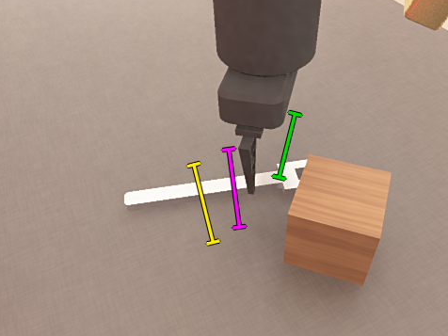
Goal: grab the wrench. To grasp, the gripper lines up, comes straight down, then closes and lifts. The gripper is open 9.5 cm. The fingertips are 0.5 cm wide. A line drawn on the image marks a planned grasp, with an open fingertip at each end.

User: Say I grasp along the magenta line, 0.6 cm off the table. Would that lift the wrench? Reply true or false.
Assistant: true
